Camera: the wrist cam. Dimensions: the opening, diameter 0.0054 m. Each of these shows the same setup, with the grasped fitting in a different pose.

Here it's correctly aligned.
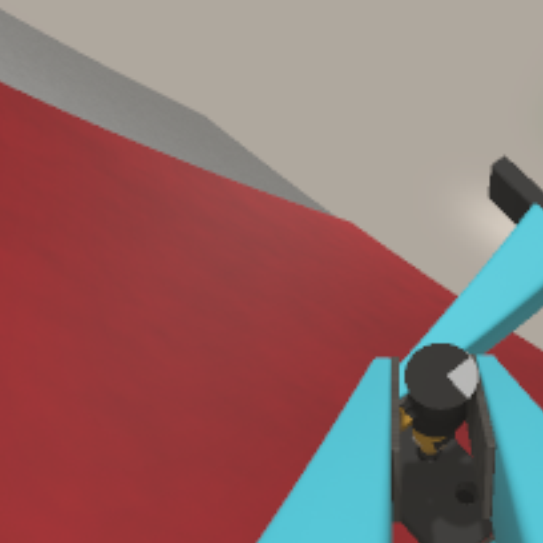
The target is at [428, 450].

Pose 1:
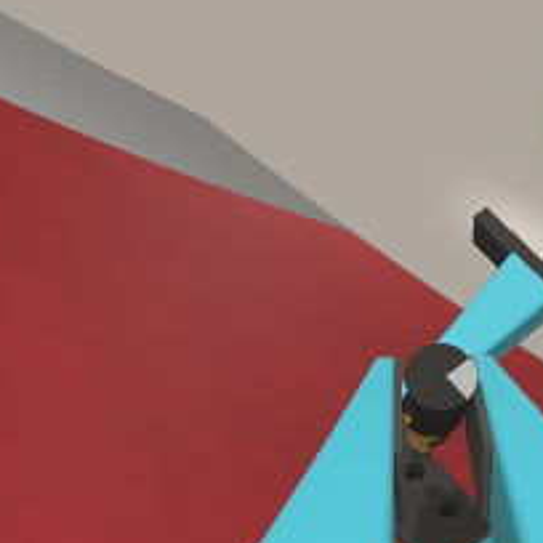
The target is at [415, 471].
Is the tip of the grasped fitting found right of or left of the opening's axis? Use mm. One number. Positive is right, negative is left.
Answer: 1.2

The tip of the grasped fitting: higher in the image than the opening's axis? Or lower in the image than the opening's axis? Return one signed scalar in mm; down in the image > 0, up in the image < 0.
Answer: 0.0

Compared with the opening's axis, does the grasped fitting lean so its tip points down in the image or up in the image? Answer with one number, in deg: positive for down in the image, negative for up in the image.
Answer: 0

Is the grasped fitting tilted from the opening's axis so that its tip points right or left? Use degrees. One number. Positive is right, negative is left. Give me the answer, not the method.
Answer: -1
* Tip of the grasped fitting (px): [422, 450]
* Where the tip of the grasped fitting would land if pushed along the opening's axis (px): [419, 471]

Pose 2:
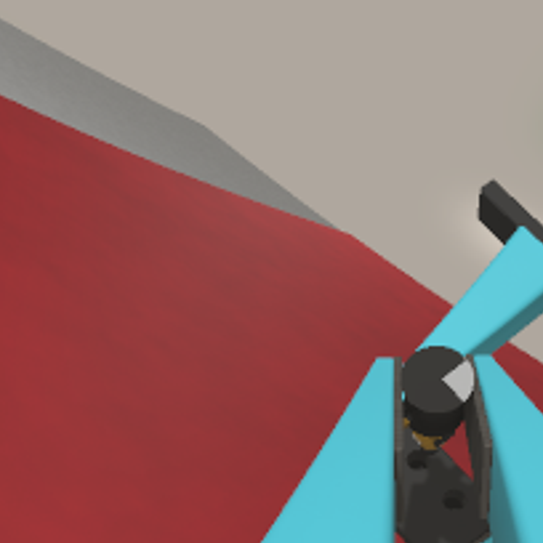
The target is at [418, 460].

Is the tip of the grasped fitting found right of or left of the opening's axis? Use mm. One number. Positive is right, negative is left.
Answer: 2.6

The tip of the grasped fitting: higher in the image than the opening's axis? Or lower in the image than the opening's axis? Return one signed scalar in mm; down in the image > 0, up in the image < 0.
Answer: -1.1

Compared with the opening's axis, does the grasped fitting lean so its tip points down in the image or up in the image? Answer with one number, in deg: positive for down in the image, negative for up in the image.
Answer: -2

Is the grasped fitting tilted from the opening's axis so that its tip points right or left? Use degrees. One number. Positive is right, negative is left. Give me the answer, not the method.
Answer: 1
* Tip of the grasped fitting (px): [430, 446]
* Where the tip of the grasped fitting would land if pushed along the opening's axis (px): [428, 456]

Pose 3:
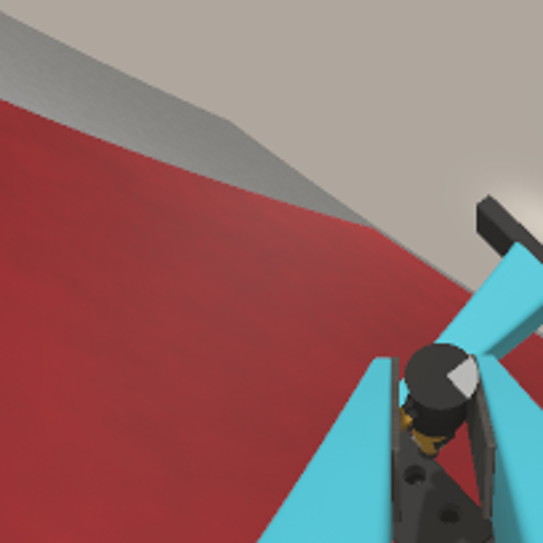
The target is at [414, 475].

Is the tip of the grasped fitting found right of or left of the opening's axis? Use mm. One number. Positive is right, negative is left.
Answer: 3.9

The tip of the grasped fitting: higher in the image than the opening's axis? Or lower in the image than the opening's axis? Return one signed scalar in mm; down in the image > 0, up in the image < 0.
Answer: -2.8

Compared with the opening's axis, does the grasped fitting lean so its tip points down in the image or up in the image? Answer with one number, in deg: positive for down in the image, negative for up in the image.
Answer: 0

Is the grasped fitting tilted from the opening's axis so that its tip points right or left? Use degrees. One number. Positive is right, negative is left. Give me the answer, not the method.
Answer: -3
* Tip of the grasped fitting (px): [429, 450]
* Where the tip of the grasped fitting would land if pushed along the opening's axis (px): [429, 464]

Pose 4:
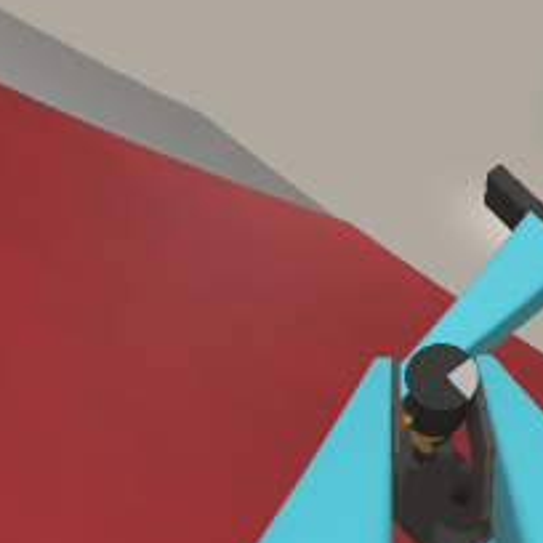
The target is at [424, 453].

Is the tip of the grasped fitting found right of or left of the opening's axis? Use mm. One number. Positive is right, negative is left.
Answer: 0.3

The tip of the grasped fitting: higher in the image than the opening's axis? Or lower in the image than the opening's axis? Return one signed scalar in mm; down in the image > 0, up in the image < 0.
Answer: 0.0

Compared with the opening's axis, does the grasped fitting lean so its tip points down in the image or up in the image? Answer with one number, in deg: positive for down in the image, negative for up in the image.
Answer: 0

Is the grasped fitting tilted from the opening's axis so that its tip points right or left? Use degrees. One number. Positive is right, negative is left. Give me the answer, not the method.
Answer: 0
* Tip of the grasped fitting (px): [426, 449]
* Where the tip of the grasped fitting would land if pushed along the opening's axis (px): [425, 453]

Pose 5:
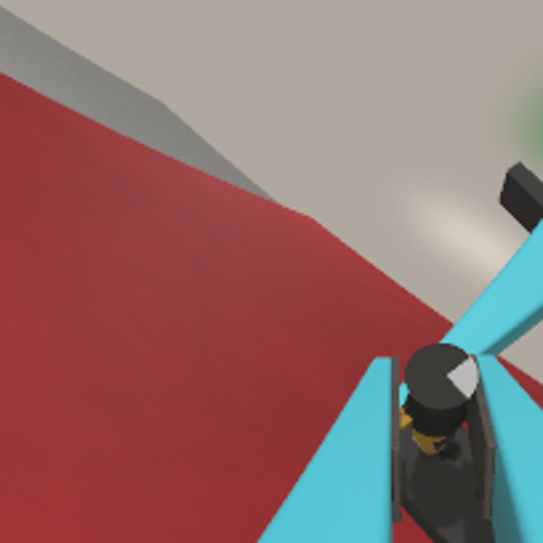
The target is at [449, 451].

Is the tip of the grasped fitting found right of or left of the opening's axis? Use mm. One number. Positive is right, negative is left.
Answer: -5.0

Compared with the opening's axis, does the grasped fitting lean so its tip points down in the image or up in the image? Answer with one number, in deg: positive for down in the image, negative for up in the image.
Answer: 0

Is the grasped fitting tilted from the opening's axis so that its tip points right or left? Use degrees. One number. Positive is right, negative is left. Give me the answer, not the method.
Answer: 5
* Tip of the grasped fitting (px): [429, 450]
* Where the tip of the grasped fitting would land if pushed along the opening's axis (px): [428, 451]

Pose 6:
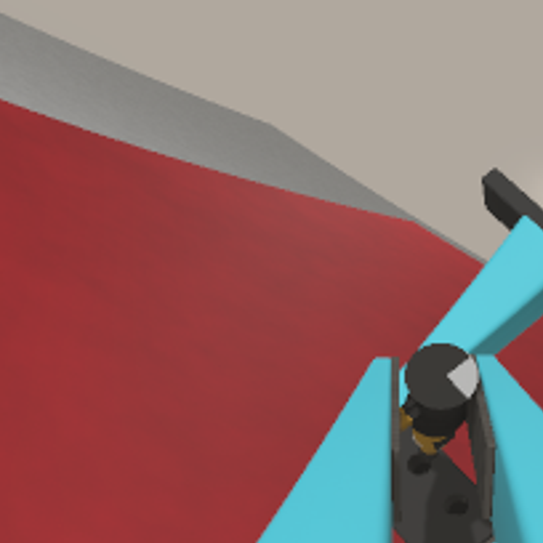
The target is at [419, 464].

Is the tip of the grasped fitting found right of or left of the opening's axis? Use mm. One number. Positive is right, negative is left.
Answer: 3.0

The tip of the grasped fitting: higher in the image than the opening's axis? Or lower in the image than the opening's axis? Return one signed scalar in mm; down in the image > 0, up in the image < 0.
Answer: -2.2

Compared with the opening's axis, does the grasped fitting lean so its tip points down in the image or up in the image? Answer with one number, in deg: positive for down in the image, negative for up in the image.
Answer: 0

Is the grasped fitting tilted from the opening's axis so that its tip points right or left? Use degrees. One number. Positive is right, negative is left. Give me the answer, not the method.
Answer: -7
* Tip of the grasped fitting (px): [429, 450]
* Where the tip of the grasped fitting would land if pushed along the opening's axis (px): [431, 455]

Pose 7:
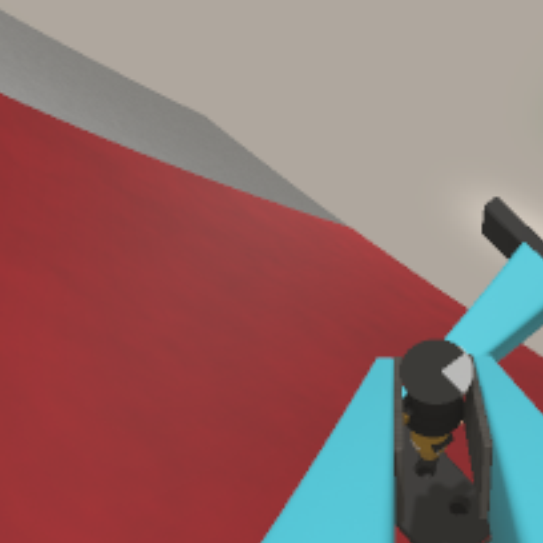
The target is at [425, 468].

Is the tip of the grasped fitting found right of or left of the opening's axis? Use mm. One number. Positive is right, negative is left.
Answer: 0.1

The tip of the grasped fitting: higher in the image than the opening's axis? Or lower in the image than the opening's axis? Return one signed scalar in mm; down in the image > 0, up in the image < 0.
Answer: 1.7

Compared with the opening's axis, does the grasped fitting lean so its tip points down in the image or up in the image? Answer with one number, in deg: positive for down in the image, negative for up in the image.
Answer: 3

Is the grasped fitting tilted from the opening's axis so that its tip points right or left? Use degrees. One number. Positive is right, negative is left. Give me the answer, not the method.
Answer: 1
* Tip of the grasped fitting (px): [428, 457]
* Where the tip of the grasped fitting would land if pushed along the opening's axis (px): [426, 474]
